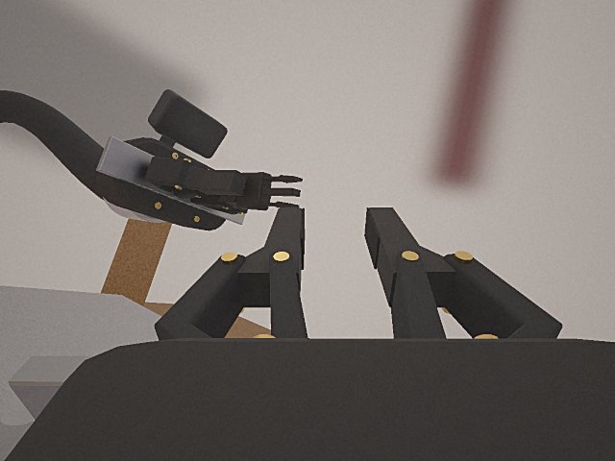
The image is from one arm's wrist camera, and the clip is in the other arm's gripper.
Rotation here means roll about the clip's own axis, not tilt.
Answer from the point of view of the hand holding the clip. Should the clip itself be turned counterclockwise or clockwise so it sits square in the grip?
counterclockwise
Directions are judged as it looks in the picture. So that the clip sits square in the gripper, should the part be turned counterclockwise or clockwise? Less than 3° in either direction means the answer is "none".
clockwise
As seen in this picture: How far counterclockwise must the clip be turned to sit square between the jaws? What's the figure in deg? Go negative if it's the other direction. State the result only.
-12
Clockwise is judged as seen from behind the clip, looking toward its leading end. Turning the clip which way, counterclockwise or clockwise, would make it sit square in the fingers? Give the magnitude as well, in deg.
counterclockwise, 12°
